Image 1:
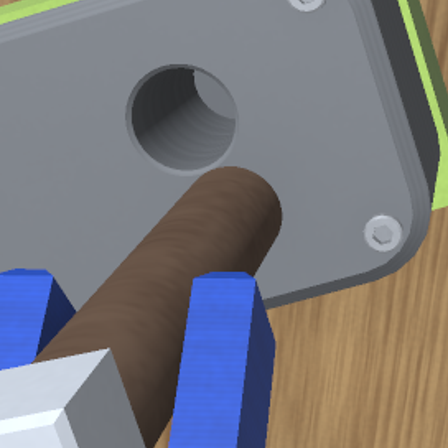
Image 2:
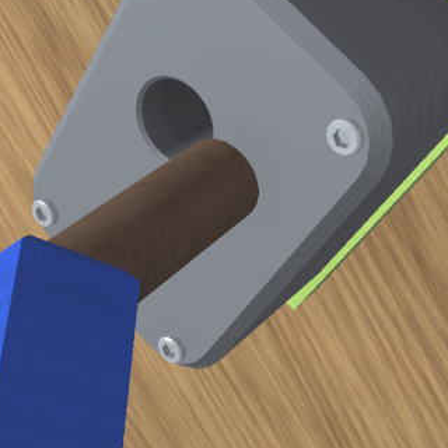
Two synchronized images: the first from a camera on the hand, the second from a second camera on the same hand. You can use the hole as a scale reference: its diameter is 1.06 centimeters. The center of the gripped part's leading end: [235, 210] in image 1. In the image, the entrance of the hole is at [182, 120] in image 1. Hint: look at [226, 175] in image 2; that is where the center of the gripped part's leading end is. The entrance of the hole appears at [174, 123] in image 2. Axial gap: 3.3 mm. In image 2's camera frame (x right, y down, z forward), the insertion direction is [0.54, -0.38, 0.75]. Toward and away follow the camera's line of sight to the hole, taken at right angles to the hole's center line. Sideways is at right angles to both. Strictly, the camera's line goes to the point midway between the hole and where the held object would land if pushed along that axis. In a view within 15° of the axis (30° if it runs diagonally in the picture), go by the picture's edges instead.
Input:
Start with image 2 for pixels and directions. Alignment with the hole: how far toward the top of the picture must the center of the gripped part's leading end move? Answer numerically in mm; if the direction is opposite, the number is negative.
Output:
8.1
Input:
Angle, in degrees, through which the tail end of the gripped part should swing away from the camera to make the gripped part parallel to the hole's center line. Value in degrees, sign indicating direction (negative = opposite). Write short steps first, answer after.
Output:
Leading end at [226, 175]
10 mm back along its center line: [170, 216]
If it were straight, that would be at [169, 212]
The difference has a component of 1.7 px further from the camera
At about 6.63 px/mm, that's 1.7 / 6.63 = 0.3 mm
Its tail end leans asin(0.3 / 10) = 2° that way, so its leading end points nearer to the camera
Final answer: -2
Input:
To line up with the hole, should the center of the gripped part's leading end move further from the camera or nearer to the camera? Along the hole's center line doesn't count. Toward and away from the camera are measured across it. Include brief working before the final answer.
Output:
Image 2: leading end at [226, 175], hole at [174, 123]
Image 1: leading end at [235, 210], hole at [182, 120]
Let g be the gap along the axis, d the offset away from image 2's camera, and s the offset downward in image 2
s ≈ 8.1 mm
In image 2 it looks -2.3 mm out along the axis: 0.7 g + 0.71 d - 0.04 s = -2.3
In image 1 it looks 10.1 mm across the axis (down is positive): -0.66 d + 0.76 s = 10.1
Solving: g = 3.2 mm, d = -6.0 mm
Final answer: further
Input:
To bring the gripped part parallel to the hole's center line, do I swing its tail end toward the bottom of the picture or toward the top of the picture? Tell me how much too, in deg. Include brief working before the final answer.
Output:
Leading end at [226, 175]
10 mm back along its center line: [170, 216]
If it were straight, that would be at [169, 212]
The difference has a component of 4.4 px toward the bottom of the picture
At about 9.75 px/mm, that's 4.4 / 9.75 = 0.5 mm
Its tail end leans asin(0.5 / 10) = 3° that way, so its leading end points toward the top of the picture
Final answer: 3° up
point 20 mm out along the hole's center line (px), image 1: [120, 169]
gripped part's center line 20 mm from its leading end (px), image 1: [178, 288]
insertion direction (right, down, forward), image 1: [0.04, -0.25, 0.97]
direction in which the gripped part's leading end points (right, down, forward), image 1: [0.07, -0.30, 0.95]
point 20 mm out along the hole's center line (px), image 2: [50, 188]
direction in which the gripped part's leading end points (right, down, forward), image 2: [0.53, -0.42, 0.73]
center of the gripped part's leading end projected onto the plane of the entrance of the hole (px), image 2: [243, 164]
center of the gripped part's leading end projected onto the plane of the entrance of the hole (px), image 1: [242, 201]
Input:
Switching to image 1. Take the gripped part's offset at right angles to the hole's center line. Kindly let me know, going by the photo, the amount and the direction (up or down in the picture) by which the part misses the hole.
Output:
Down, 8.4 mm
